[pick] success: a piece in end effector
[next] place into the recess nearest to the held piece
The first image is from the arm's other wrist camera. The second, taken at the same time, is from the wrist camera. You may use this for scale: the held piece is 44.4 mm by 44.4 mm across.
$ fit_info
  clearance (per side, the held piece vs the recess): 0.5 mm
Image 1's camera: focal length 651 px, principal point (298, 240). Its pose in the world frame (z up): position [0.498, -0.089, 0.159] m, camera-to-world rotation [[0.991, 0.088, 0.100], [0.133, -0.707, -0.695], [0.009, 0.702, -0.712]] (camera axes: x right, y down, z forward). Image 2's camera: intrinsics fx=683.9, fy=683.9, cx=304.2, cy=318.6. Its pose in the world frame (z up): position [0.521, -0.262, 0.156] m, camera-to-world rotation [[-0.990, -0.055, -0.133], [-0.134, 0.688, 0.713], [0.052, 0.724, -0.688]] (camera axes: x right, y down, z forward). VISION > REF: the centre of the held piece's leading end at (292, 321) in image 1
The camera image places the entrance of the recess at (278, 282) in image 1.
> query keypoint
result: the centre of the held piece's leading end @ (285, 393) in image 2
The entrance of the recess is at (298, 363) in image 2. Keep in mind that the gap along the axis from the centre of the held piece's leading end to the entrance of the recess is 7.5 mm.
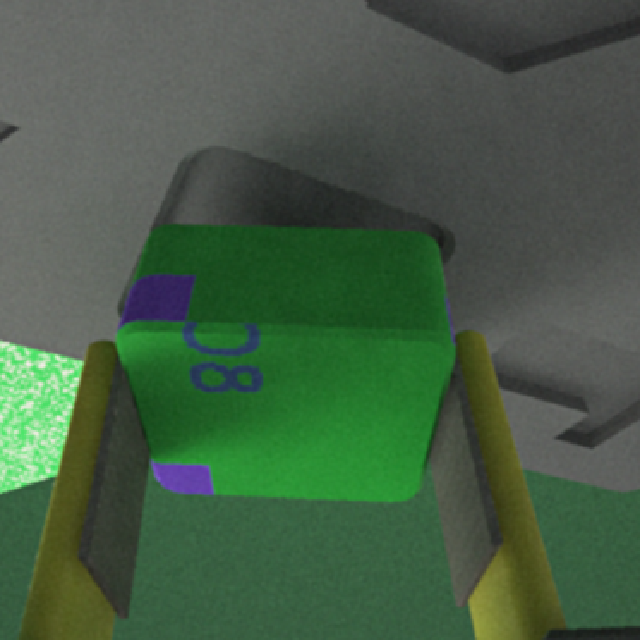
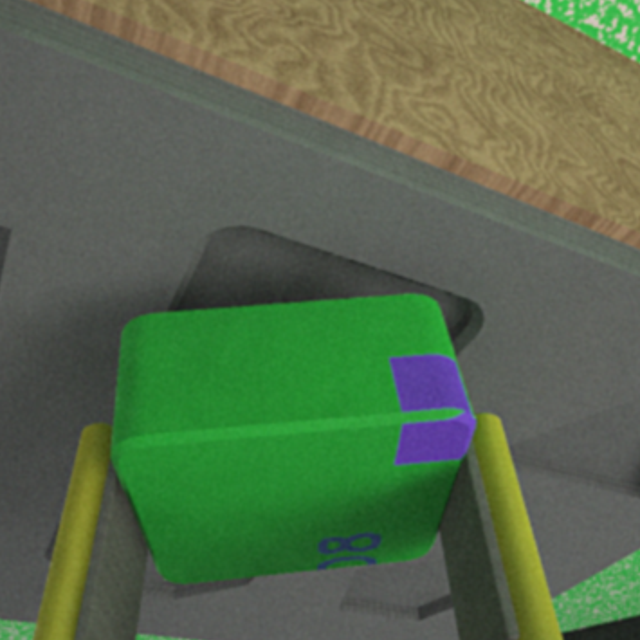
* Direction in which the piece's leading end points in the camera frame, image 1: [0.04, -0.67, 0.74]
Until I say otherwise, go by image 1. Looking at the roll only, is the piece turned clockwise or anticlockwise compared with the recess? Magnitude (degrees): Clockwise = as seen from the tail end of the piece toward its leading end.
Anticlockwise, 26°
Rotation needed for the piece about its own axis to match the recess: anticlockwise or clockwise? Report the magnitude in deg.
Clockwise, 26°
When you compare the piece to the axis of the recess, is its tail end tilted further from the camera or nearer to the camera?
Nearer
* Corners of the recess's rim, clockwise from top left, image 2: (219, 224), (488, 312), (352, 457), (130, 408)
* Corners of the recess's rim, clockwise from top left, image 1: (199, 142), (459, 237), (332, 378), (119, 321)
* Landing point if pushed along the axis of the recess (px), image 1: (292, 288)
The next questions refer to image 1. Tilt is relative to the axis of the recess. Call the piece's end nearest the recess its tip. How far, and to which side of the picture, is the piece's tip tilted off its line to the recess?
3° to the right
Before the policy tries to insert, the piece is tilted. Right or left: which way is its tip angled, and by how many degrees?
Right, 3 degrees
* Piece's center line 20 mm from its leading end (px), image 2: (297, 510)
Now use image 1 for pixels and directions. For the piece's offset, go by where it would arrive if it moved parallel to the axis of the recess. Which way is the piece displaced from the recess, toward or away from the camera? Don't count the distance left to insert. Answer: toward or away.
away
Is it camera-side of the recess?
No.
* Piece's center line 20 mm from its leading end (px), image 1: (286, 425)
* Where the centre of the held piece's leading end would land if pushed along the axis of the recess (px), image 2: (283, 357)
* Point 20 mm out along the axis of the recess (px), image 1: (276, 378)
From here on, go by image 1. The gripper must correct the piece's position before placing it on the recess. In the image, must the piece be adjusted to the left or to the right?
To the left
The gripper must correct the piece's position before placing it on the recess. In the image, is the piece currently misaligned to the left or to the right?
To the right
